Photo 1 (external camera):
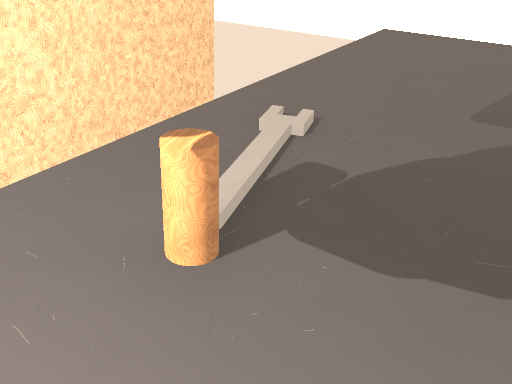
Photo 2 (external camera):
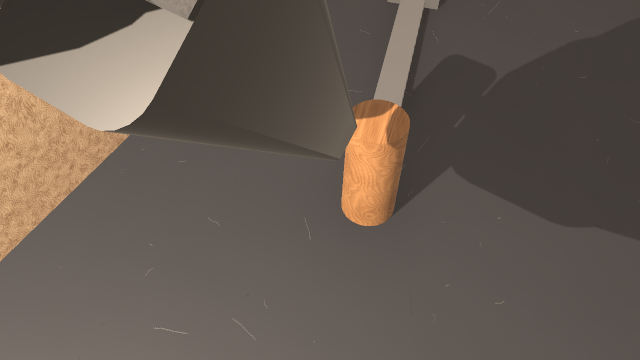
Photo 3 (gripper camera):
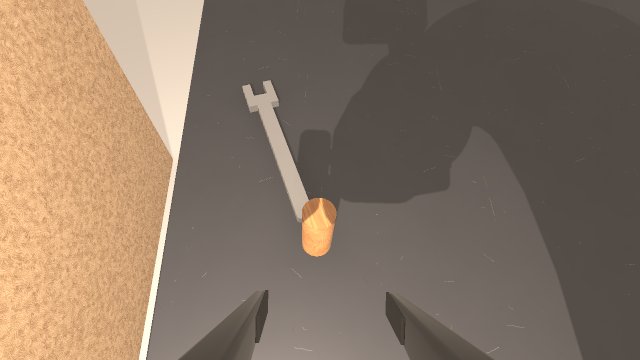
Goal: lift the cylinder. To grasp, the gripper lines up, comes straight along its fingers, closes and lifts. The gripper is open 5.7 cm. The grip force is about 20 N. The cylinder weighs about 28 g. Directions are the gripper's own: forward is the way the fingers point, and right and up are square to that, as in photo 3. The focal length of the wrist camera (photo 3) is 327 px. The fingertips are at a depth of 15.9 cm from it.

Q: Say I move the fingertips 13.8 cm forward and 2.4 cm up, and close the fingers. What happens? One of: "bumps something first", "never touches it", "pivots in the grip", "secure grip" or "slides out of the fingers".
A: secure grip

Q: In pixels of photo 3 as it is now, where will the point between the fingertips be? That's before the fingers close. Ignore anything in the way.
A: [320, 212]

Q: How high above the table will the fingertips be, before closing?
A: 5.5 cm

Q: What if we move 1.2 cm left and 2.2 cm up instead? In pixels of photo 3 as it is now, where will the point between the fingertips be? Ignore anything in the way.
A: [304, 256]

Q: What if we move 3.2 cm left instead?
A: [261, 300]
